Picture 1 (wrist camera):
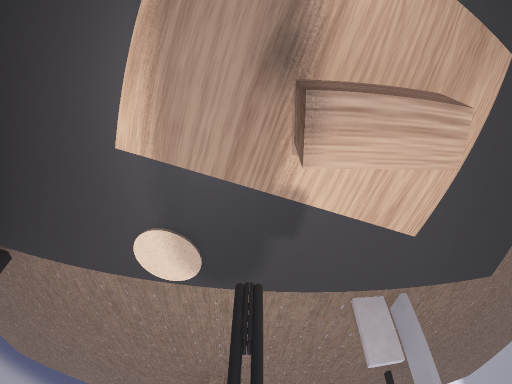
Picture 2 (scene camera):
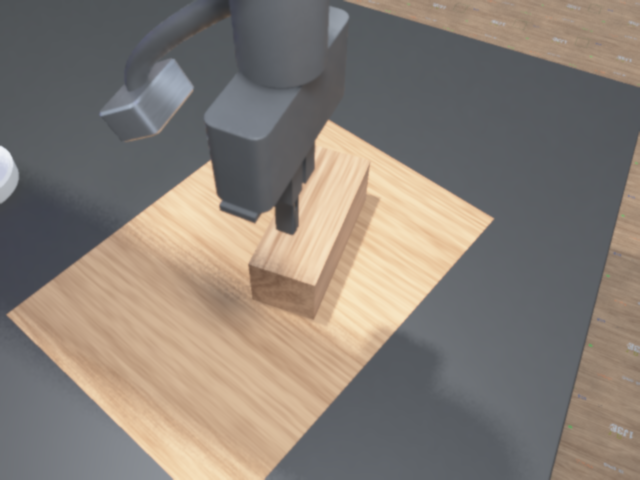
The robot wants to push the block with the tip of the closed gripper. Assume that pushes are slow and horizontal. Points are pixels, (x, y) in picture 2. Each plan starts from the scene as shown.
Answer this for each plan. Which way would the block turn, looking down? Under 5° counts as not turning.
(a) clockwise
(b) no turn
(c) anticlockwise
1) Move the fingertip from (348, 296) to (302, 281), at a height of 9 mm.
a
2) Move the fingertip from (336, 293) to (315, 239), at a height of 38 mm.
a
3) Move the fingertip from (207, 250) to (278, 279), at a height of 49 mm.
c
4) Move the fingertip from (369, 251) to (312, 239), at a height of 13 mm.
b
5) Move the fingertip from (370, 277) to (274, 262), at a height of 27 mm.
a
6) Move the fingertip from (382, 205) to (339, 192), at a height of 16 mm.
c
